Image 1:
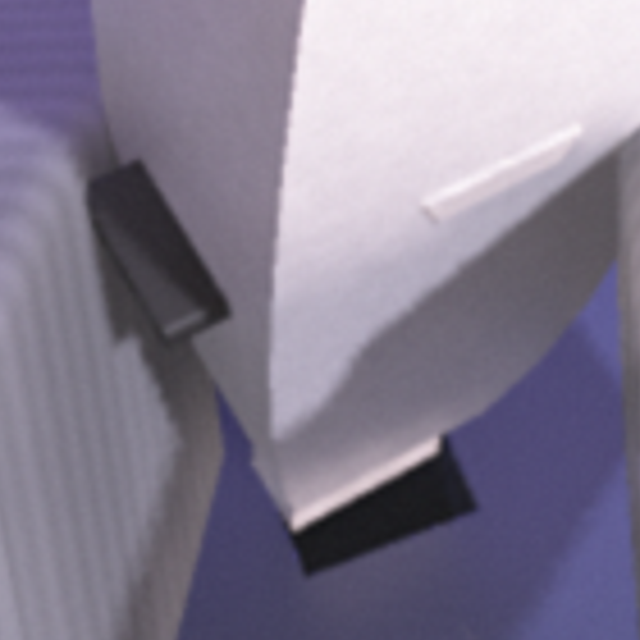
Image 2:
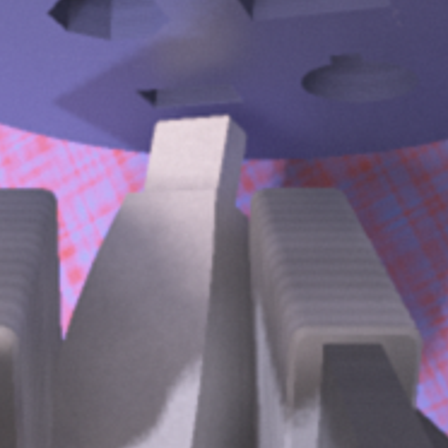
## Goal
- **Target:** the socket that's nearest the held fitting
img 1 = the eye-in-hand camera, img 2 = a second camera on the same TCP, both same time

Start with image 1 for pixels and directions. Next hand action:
Swing the held fitting's tail end 6° left and 7° to the far side, pivoting on its tip. Twist it 10° clockwise, as seen from its tail end. Move the held fitting 1.3 mm right and 1.1 mm to the near side. Then guide it straight in.
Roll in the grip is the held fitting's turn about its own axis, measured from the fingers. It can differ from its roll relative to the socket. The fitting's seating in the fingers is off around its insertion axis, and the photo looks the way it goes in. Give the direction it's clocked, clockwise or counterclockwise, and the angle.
counterclockwise, 30°
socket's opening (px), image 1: (374, 499)
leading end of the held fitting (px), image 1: (344, 460)
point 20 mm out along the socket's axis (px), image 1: (349, 319)
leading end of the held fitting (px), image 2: (201, 127)
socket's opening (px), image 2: (189, 96)
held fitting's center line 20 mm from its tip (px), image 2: (171, 301)
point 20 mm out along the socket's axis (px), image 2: (181, 276)
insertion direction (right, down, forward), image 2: [0.05, -0.98, 0.17]
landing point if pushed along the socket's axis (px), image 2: (202, 99)
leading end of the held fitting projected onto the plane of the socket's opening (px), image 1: (348, 484)
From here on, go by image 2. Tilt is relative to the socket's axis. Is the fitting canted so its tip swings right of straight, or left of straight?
Right
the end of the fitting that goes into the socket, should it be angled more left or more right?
left
